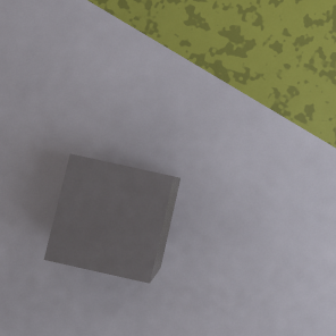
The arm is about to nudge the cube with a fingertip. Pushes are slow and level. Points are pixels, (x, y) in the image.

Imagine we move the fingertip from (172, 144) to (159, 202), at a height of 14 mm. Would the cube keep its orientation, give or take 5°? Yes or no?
No
